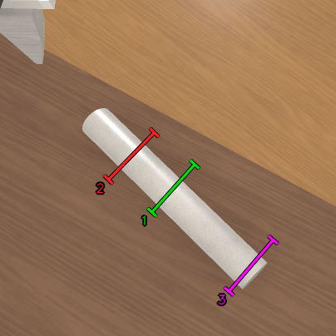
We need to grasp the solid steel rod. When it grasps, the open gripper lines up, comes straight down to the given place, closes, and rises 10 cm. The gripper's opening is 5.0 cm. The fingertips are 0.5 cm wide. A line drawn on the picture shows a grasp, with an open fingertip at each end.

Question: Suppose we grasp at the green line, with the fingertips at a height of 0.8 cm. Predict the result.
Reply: It's held firmly, and lifts cleanly.
